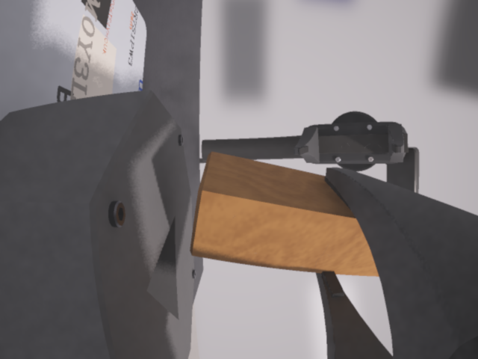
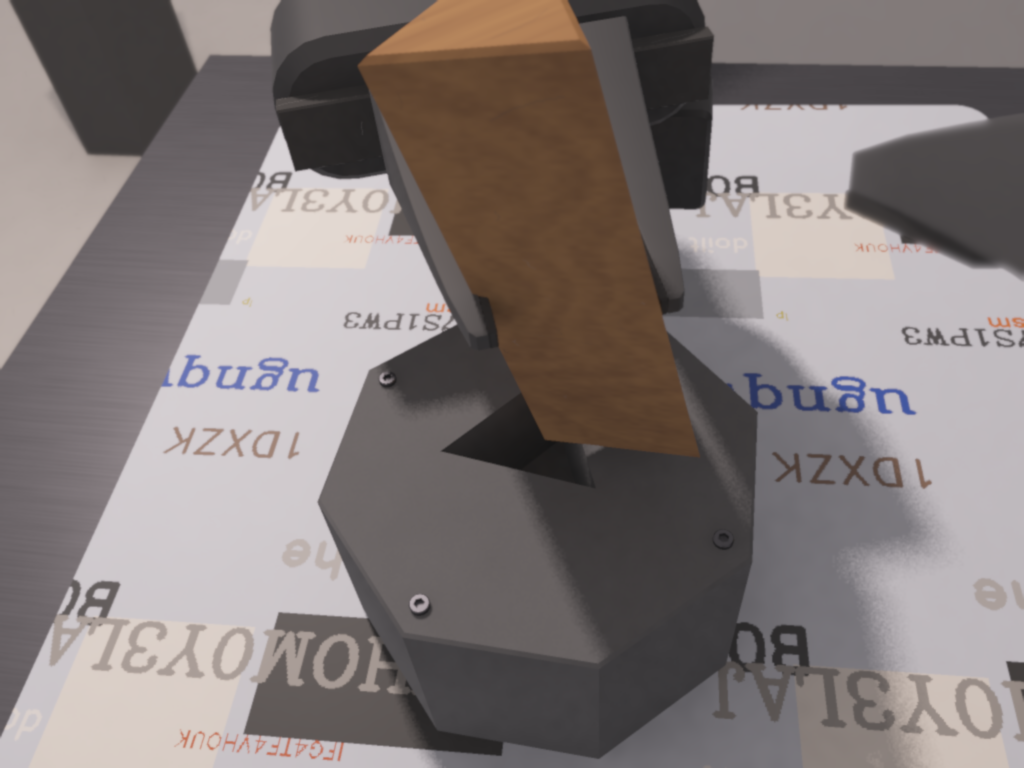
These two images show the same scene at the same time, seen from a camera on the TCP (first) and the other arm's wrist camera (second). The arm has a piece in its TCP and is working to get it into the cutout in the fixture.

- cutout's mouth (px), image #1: (168, 274)
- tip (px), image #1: (198, 199)
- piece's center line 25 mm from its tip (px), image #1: (274, 213)
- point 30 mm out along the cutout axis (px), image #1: (258, 274)
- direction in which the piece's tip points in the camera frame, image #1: [-0.97, -0.19, -0.11]
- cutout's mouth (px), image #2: (531, 432)
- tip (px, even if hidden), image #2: (631, 411)
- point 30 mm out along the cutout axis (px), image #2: (523, 355)
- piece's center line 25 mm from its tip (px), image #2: (609, 349)
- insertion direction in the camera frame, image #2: [0.07, 0.65, 0.76]
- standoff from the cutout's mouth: 11.3 mm
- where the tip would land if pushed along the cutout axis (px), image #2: (630, 439)
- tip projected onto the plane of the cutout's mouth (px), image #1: (163, 199)
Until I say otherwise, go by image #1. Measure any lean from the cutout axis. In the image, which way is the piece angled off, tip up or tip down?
Tip up
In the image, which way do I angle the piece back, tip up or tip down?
Tip down
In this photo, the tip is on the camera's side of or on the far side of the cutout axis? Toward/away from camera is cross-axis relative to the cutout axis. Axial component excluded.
camera's side
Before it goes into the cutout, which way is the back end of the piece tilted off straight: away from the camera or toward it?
The back end is tilted 7° away from the camera.
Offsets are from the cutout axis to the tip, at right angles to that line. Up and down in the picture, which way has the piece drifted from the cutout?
Up
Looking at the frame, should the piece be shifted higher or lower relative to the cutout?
Lower
